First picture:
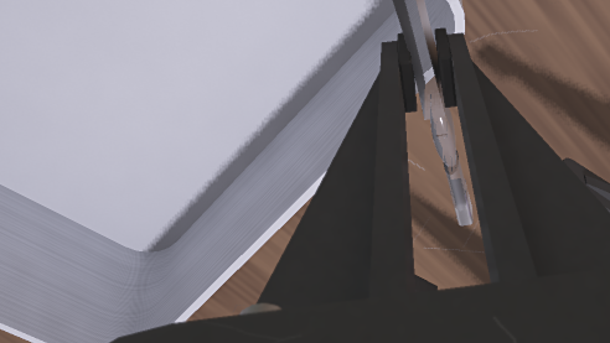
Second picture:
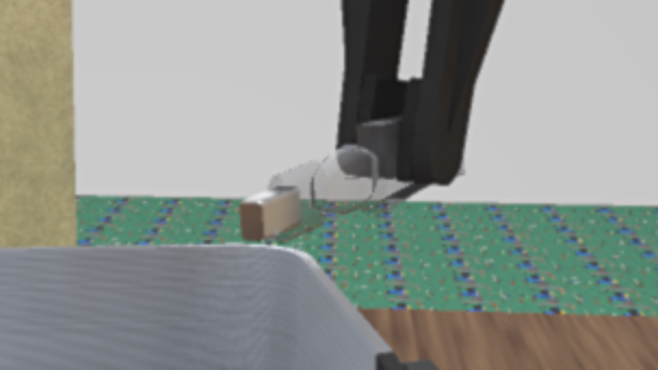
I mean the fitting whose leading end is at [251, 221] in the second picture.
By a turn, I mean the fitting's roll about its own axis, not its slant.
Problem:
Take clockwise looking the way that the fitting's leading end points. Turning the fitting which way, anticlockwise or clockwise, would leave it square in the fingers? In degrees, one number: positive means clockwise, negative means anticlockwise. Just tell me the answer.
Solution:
-5

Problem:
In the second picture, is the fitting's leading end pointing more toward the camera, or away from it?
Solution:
toward

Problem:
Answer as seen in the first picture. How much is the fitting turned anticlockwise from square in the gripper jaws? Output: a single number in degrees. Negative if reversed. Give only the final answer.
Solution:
-5

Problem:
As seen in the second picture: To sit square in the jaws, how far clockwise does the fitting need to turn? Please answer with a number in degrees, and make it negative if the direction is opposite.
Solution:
5
